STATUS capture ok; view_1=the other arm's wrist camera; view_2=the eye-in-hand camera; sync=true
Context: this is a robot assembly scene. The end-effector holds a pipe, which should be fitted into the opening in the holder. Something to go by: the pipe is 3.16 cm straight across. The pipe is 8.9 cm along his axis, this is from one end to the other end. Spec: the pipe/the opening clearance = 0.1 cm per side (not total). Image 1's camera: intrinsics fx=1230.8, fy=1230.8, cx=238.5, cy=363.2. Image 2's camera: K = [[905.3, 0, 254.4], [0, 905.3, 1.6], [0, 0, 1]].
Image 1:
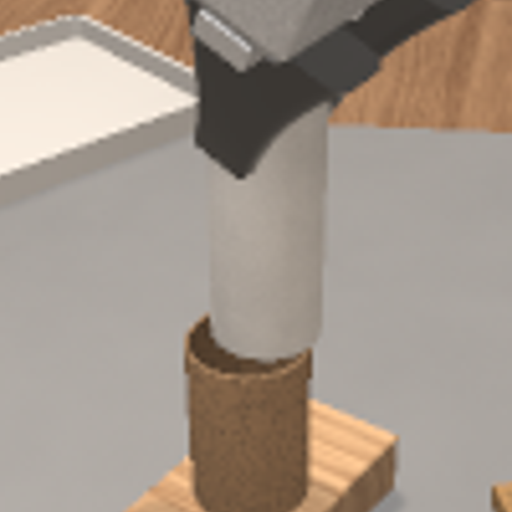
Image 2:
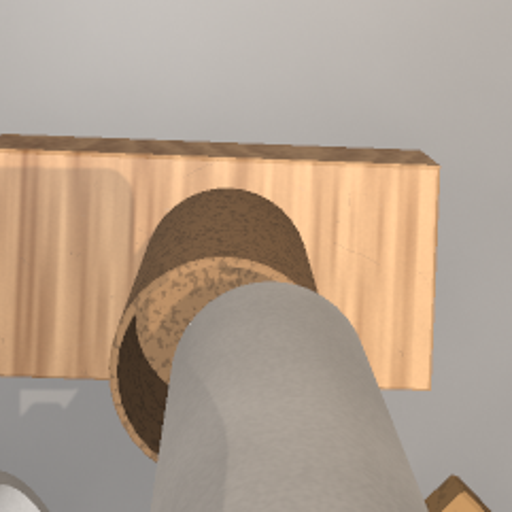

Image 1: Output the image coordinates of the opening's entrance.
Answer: (247, 339)
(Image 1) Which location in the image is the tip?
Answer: (266, 327)
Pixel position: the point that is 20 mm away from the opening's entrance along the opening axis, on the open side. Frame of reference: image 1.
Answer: (246, 280)
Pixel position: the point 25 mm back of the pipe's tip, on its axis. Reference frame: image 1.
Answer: (266, 252)
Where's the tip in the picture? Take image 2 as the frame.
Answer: (269, 380)
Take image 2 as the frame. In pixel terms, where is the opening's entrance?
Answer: (222, 371)
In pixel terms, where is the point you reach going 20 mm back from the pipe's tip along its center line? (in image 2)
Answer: (276, 441)
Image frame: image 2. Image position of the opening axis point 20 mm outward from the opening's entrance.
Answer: (220, 430)
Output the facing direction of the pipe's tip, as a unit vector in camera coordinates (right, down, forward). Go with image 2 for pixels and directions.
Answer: [-0.03, 0.00, 1.00]
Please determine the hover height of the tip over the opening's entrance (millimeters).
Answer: 0 mm
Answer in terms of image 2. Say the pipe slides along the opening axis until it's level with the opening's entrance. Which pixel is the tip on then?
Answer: (269, 379)
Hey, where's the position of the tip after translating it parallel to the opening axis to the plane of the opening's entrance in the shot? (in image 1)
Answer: (266, 328)
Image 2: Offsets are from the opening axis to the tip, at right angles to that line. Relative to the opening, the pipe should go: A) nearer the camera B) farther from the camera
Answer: A
